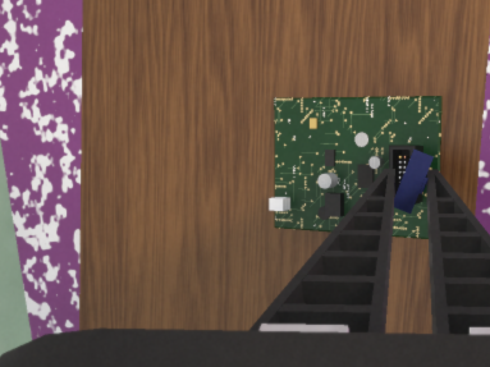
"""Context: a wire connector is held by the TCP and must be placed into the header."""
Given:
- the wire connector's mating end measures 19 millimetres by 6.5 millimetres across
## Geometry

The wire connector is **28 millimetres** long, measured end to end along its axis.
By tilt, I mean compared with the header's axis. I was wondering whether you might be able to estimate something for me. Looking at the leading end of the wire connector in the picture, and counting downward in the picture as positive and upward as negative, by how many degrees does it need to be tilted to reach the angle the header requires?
+4°

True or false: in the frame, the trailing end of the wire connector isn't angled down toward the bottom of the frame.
False

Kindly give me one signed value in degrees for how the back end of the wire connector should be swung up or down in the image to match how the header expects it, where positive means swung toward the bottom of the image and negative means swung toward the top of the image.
-4°

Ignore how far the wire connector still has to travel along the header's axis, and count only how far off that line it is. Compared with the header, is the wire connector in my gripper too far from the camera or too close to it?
It's too close to the camera.

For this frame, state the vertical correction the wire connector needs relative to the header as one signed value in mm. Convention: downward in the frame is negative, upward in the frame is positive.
+1 mm

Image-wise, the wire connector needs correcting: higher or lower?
Higher

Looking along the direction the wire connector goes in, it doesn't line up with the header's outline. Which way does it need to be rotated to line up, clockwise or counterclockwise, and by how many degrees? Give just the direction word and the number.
counterclockwise 21

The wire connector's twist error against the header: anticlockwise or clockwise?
The twist error is clockwise.

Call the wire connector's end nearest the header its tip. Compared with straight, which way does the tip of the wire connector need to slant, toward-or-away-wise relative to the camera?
Toward the camera

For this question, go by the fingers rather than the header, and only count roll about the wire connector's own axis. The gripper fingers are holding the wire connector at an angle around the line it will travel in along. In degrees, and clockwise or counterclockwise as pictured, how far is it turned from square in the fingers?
21 degrees, clockwise

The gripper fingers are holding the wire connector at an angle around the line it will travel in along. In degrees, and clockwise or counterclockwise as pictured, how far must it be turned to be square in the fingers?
21 degrees, counterclockwise
